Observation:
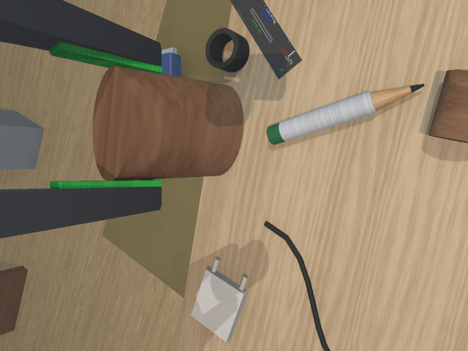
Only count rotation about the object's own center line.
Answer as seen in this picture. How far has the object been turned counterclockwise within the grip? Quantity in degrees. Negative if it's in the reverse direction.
-17
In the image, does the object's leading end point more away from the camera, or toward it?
away
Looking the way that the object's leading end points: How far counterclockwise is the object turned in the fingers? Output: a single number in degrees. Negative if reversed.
-17
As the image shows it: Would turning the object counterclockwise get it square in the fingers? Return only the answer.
yes
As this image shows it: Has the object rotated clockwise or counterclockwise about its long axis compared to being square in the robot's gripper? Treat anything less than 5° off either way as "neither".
clockwise
